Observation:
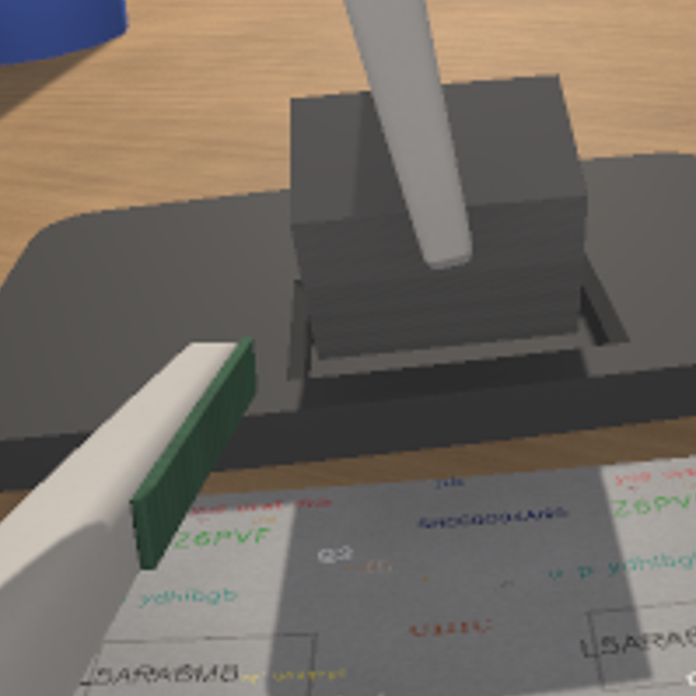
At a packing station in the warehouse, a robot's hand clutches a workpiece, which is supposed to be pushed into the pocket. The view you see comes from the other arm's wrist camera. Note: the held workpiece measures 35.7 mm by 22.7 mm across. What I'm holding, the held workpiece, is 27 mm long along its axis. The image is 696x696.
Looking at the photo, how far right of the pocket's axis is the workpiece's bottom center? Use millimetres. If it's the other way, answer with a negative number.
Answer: -0.9

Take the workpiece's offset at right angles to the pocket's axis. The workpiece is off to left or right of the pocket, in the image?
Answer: Left

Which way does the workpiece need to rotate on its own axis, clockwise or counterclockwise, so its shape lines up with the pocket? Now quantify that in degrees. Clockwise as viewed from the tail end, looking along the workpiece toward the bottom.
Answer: 1° counterclockwise

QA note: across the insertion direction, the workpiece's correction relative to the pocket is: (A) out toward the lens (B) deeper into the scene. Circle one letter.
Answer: B

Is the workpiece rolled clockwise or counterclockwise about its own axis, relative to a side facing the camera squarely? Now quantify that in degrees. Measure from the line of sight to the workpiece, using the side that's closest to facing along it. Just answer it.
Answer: 2° counterclockwise

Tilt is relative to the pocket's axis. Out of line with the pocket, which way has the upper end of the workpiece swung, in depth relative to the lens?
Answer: Toward the lens

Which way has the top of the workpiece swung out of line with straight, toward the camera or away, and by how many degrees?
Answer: Toward the camera, 26°

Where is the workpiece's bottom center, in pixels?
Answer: (440, 283)

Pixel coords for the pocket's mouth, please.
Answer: (449, 309)

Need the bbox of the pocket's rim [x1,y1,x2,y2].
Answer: [301, 255, 613, 372]

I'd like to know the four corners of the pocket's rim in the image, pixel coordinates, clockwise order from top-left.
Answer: (306, 284), (574, 255), (613, 337), (301, 372)

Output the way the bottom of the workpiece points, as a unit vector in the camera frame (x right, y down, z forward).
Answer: [-0.02, 0.62, 0.78]

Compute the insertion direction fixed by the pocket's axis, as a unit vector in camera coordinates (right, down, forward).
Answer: [0.05, 0.90, 0.43]

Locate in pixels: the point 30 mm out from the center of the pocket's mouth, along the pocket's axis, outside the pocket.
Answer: (432, 110)

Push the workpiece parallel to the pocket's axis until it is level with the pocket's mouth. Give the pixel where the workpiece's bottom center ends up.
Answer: (443, 316)

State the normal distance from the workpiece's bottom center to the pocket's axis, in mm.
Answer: 2.5
